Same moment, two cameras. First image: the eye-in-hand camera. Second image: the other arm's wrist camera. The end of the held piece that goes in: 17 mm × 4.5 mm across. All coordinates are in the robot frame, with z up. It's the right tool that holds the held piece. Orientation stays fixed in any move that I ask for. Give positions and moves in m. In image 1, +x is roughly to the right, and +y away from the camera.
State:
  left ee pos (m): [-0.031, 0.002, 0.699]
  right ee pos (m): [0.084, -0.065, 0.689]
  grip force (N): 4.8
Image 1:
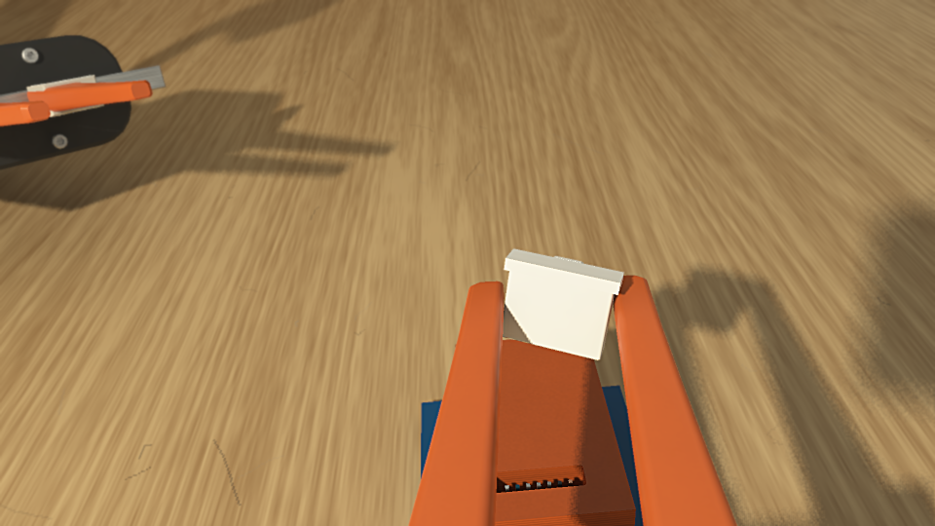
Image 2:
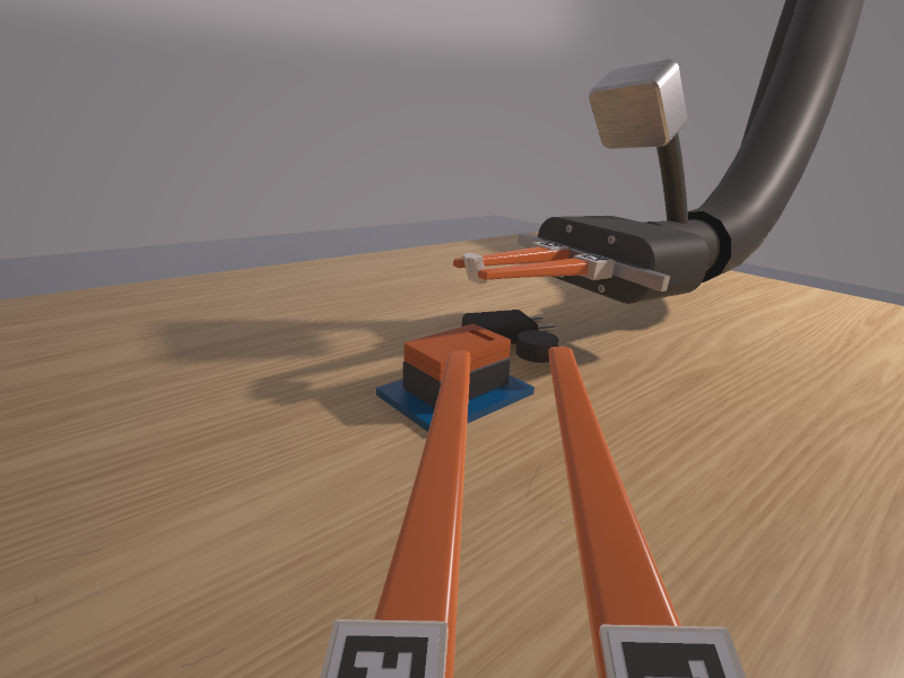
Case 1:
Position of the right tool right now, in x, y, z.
[0.084, -0.065, 0.689]
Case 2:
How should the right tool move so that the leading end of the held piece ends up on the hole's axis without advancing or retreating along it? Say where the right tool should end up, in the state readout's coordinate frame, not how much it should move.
[0.081, -0.068, 0.689]
